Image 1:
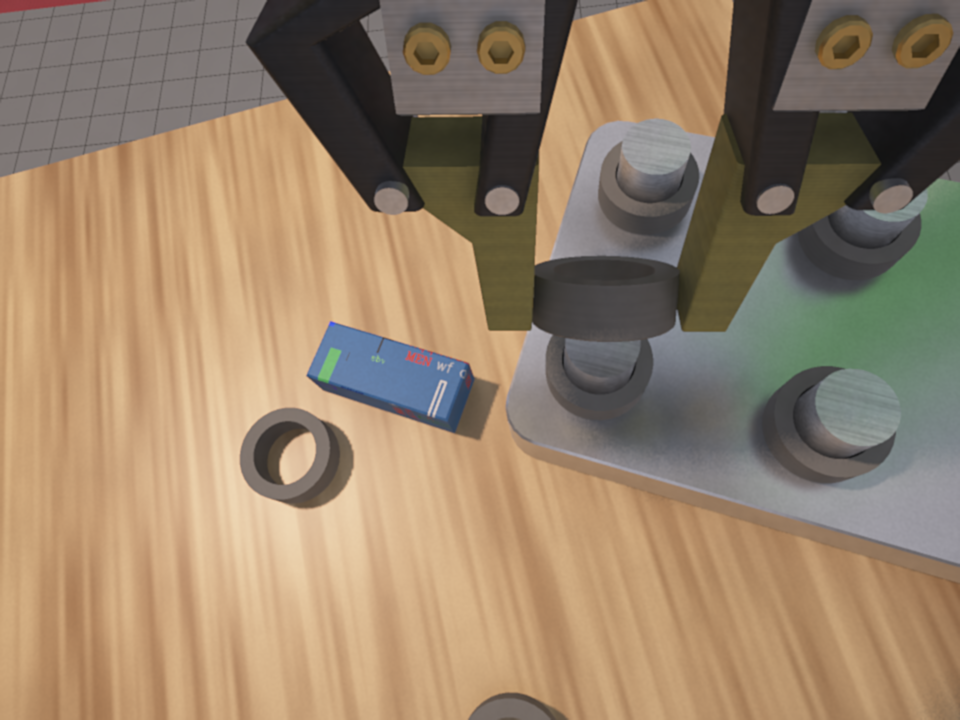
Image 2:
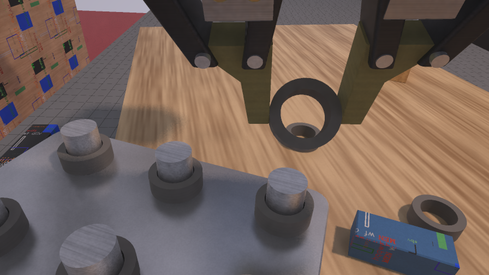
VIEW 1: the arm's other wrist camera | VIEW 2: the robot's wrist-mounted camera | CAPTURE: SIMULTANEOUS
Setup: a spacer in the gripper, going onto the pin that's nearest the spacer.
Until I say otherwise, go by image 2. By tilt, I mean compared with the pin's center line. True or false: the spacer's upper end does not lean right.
false

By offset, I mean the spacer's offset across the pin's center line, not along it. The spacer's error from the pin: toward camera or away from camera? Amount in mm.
Away from camera, 6.4 mm.

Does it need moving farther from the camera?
No.

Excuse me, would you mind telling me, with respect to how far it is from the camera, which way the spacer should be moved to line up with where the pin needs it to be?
Nearer the camera

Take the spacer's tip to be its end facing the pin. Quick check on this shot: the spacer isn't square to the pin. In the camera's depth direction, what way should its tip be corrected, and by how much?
Toward the camera, 51°

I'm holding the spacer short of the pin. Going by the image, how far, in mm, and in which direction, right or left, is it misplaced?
1.3 mm, right
